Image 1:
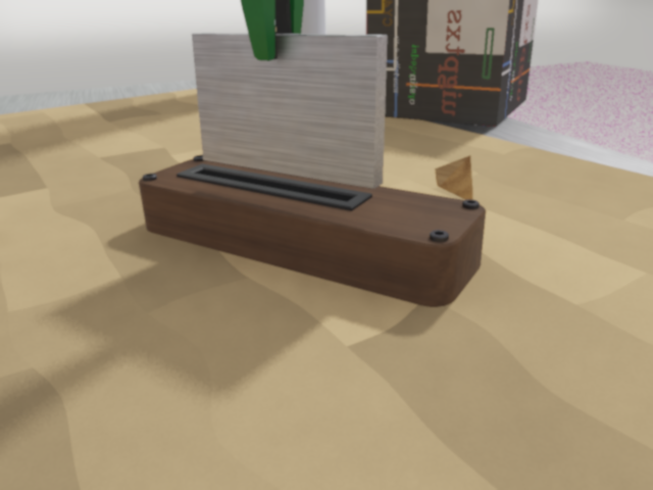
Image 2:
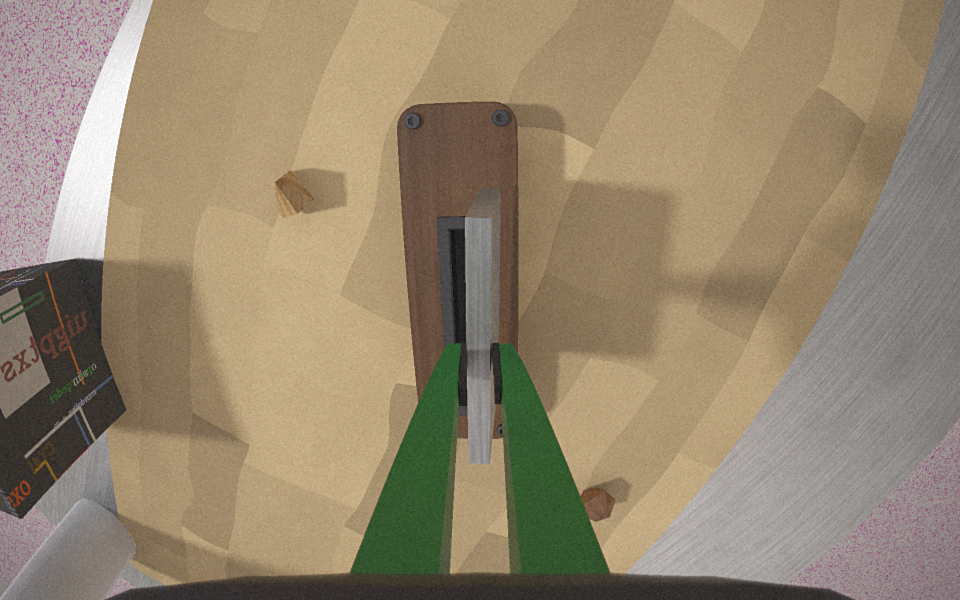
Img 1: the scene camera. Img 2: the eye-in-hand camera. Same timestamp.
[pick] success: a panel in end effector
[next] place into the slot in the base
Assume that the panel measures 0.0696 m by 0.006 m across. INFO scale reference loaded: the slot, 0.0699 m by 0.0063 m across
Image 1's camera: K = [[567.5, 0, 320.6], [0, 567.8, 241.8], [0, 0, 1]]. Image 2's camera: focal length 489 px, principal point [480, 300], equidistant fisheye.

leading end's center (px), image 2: [490, 293]
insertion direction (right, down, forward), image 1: [0.03, 0.91, 0.42]
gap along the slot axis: 10 mm

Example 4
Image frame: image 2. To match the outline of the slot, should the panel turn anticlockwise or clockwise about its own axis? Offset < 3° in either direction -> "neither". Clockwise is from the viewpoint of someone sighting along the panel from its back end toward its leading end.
neither
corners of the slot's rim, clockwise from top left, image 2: [449, 230], [468, 229], [474, 407], [458, 406]
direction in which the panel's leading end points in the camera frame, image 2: [0.09, -0.38, 0.92]
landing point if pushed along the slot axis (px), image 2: [490, 283]
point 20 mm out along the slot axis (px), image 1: [264, 128]
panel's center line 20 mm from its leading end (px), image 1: [283, 110]
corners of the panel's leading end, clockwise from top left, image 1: [203, 160], [214, 156], [382, 184], [373, 189]
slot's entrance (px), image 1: [268, 182]

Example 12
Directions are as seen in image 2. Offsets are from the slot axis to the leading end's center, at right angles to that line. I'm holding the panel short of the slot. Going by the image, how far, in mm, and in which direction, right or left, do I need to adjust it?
8 mm, left

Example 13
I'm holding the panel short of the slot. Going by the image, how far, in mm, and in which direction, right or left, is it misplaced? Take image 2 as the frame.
8 mm, right

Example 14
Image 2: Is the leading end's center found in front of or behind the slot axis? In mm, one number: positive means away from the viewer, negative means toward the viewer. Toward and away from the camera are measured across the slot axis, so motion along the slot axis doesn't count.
-17
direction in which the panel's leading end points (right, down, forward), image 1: [0.01, 0.93, 0.38]
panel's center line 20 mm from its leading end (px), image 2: [485, 319]
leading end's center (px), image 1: [285, 171]
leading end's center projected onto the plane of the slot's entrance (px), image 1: [287, 198]

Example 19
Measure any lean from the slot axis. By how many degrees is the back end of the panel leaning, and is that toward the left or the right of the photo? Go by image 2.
3°, toward the left.

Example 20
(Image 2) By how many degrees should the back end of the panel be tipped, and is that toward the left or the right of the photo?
3°, toward the right.
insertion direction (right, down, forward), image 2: [0.04, -0.37, 0.93]
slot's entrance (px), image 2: [463, 325]

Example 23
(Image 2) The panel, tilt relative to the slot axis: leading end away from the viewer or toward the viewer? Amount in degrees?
1° toward

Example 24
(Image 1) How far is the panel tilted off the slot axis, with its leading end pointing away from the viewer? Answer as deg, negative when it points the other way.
-3

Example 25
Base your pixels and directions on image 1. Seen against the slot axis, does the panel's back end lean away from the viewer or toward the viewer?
away
